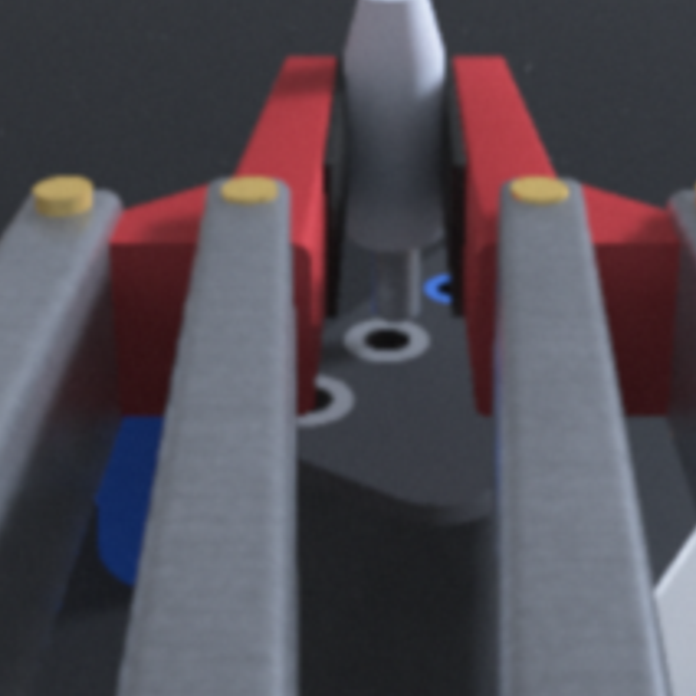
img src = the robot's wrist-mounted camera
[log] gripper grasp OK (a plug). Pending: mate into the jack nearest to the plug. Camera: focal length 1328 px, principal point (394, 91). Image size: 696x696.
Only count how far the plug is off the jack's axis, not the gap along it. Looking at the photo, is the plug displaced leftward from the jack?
No

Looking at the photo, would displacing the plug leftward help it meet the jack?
Yes

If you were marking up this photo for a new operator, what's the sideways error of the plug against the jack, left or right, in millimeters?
Right, 1.0 mm
